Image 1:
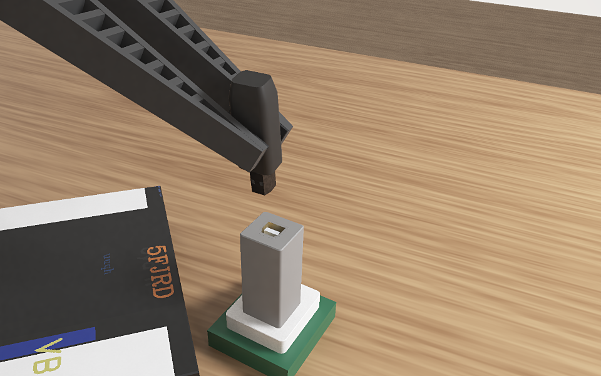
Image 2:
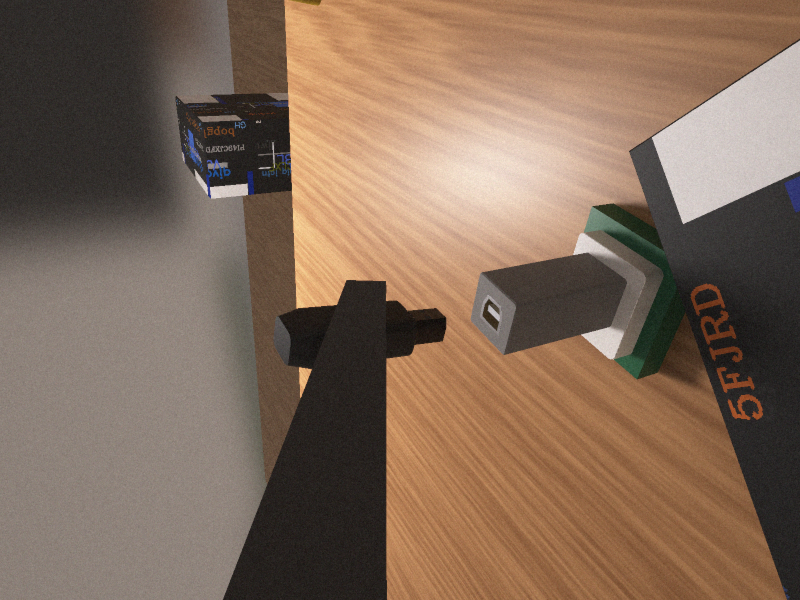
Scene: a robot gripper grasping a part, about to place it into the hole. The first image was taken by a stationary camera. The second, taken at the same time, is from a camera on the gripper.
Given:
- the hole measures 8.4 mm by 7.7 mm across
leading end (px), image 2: x=439, y=323

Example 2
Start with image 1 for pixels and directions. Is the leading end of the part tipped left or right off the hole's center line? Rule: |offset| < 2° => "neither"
right

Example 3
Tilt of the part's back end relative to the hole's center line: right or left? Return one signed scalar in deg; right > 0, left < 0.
-4.2
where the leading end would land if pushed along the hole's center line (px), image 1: x=263, y=231
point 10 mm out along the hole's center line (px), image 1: x=272, y=210
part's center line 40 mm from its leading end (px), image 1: x=253, y=98

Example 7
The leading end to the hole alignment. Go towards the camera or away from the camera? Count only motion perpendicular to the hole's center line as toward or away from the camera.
away

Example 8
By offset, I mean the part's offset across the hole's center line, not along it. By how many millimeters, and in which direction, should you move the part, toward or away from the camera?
1.2 mm away from the camera
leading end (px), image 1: x=262, y=188
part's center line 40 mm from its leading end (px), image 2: x=310, y=337
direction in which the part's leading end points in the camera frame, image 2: [0.86, -0.07, 0.50]

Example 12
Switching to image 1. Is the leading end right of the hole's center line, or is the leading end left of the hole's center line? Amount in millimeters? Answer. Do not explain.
left, 3.7 mm

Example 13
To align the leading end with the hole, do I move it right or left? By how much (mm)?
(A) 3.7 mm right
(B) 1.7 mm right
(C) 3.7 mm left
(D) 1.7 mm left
A
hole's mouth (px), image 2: x=491, y=313
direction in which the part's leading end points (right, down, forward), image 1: [0.03, 0.77, 0.64]
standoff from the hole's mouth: 21.2 mm
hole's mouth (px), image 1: x=272, y=229

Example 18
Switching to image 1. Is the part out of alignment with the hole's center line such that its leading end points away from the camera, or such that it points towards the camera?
away
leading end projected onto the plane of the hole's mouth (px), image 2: x=498, y=310

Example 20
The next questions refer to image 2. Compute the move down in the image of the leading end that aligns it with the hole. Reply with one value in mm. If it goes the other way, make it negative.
+0.6
